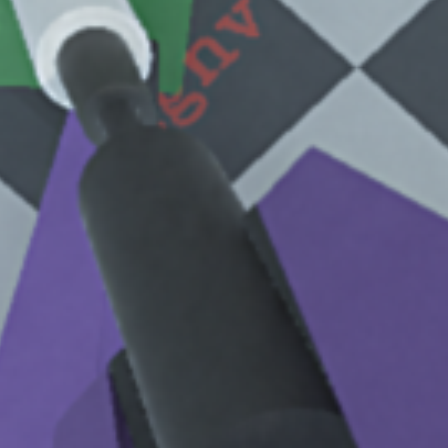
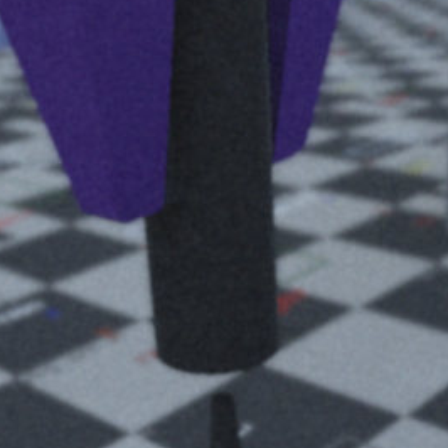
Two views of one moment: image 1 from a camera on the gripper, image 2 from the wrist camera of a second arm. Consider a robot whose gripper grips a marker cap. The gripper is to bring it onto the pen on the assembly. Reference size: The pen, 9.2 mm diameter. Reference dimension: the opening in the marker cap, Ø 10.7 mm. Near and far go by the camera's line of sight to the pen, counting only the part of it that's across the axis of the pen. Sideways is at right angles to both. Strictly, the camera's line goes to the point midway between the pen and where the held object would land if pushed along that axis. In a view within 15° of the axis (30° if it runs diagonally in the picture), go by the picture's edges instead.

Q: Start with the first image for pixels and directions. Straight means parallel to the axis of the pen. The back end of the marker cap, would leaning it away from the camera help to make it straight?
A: Yes
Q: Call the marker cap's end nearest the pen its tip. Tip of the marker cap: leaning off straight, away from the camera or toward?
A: Away
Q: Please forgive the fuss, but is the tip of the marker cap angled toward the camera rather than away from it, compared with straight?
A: No
